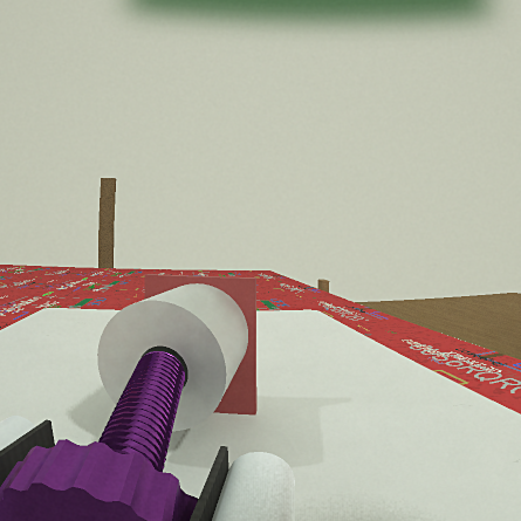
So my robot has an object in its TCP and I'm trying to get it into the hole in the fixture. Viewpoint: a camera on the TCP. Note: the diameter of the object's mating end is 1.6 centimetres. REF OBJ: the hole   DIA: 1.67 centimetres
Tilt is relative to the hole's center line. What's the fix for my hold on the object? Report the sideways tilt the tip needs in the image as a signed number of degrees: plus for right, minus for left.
8.3°
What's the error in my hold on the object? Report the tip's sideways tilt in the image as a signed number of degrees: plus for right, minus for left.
-8.3°
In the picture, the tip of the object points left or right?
left
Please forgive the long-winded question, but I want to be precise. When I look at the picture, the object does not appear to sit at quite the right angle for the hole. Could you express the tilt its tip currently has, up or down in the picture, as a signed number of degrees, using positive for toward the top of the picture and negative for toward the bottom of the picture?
+8.2°
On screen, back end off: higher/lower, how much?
Lower, 8.2°
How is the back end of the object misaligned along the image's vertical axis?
Tilted down
